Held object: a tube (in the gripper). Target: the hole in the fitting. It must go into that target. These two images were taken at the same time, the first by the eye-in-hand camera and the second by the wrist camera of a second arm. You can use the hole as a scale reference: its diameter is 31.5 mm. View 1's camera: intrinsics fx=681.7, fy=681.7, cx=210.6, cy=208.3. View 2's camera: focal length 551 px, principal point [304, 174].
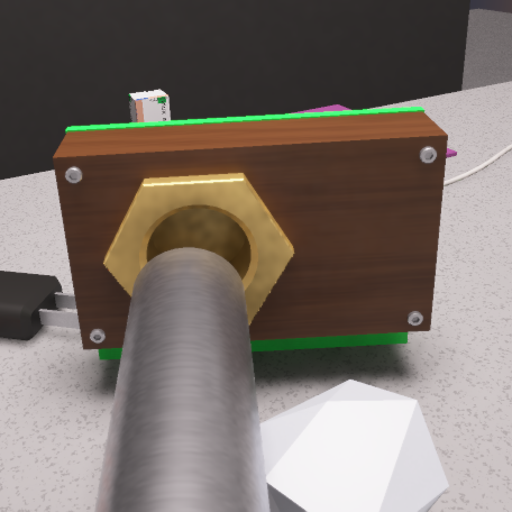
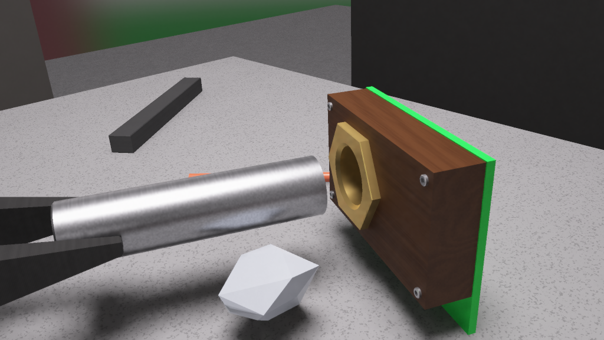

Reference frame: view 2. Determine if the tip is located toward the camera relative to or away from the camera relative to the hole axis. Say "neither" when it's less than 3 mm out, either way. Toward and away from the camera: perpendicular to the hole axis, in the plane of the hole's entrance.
away
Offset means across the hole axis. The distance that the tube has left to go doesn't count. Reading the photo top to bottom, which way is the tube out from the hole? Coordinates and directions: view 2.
Toward the bottom
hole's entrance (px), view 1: [198, 259]
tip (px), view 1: [188, 297]
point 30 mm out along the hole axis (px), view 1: [198, 314]
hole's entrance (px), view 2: [348, 176]
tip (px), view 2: [316, 184]
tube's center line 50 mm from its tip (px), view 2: [222, 203]
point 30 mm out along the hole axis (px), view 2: [293, 187]
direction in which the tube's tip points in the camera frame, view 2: [0.94, -0.18, 0.28]
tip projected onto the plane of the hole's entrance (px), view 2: [345, 179]
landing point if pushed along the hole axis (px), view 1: [189, 268]
